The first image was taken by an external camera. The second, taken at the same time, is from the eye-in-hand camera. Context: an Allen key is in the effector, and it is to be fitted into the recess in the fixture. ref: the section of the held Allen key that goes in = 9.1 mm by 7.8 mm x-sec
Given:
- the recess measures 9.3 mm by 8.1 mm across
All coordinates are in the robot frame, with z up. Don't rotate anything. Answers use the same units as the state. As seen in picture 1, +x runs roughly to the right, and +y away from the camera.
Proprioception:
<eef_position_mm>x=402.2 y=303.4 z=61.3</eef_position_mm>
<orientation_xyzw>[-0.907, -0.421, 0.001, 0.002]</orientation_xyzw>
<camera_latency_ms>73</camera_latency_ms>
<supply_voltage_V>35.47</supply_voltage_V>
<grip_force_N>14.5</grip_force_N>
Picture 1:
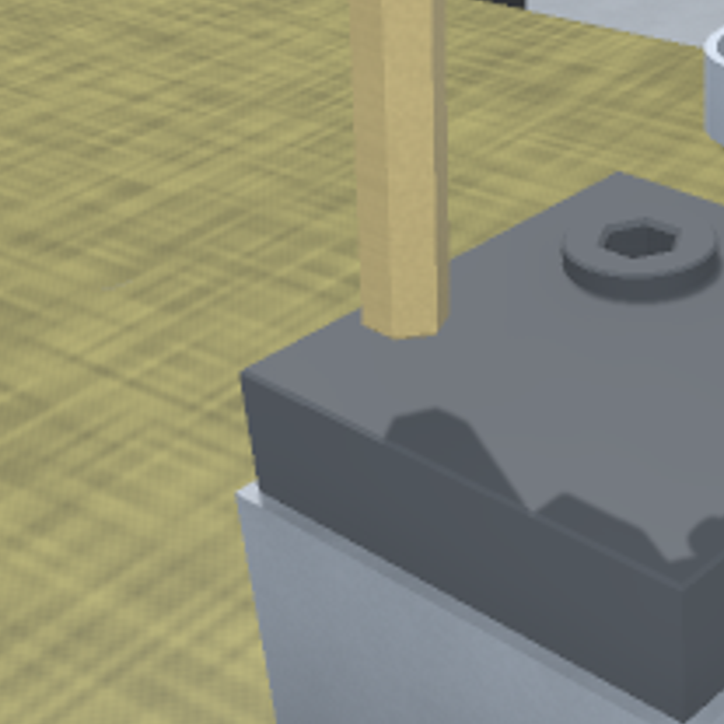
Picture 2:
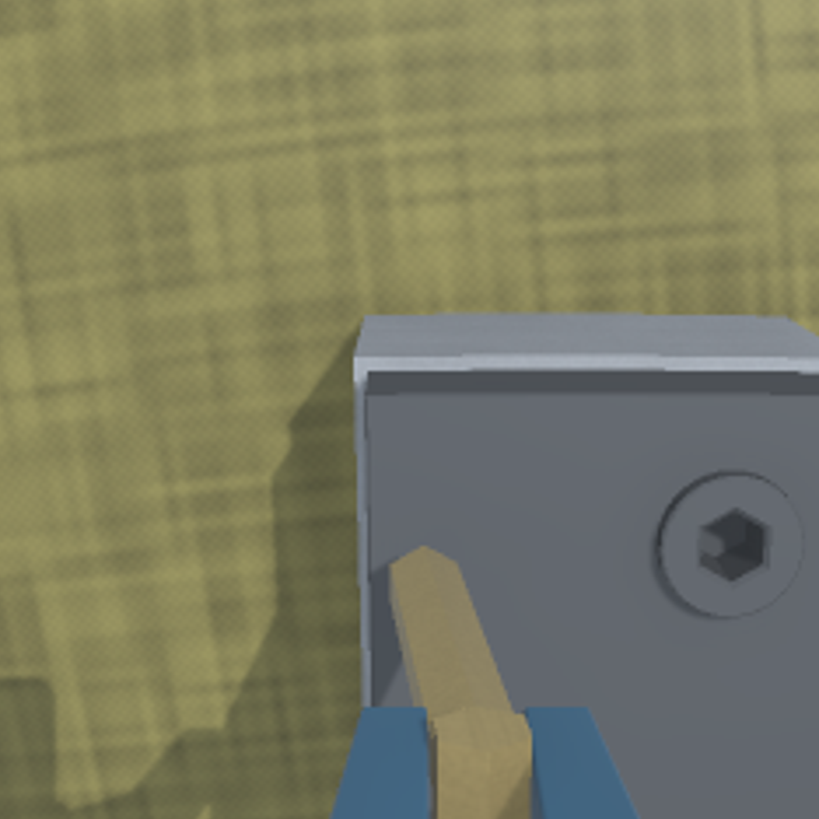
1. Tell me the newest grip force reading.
14.5 N
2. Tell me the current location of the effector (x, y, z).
x=402.2 y=303.4 z=61.3
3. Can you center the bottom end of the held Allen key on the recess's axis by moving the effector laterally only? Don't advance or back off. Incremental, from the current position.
x=23.5 y=30.8 z=0.0
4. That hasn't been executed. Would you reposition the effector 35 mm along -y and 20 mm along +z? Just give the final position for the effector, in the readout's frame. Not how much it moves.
x=402.2 y=268.4 z=81.3
